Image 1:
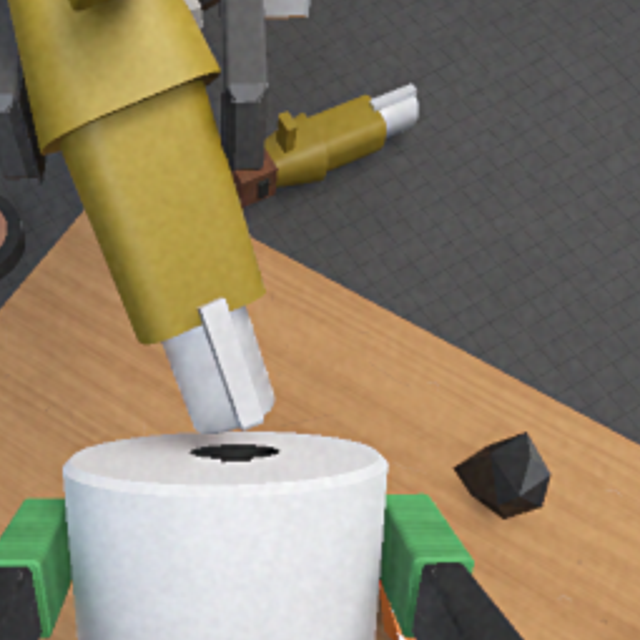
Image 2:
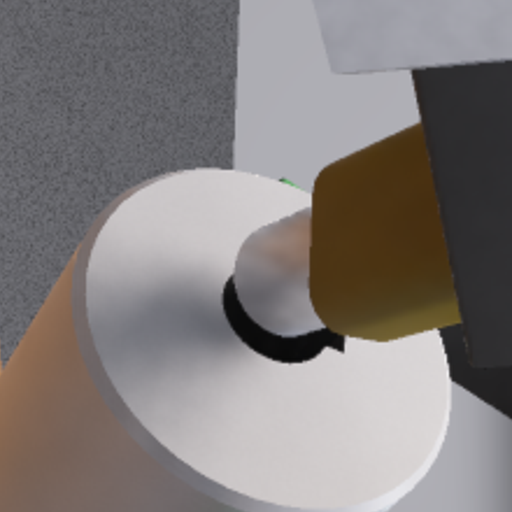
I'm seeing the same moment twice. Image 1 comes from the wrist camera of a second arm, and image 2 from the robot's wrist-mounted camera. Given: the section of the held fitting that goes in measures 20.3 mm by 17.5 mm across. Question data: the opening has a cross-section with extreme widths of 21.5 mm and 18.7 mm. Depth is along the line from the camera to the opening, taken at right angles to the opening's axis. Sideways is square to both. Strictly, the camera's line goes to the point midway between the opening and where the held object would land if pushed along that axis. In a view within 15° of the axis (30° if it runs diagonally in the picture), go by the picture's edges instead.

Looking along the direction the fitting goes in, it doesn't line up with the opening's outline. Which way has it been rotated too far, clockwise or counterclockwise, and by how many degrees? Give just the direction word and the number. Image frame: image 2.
counterclockwise 16.9
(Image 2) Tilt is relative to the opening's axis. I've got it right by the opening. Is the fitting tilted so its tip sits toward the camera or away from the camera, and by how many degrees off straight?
Tip away from the camera, 13.6°
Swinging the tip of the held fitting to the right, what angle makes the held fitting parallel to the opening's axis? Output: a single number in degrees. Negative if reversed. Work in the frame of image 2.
+17.5
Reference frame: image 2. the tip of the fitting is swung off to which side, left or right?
left
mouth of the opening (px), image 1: [234, 451]
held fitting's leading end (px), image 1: [235, 415]
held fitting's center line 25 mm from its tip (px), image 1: [192, 294]
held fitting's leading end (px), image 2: [281, 280]
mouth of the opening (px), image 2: [277, 312]
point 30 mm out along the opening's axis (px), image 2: [372, 199]
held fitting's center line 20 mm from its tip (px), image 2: [360, 252]
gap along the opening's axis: 7 mm
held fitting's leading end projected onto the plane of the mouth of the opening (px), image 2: [261, 305]
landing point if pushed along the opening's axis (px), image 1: [235, 449]
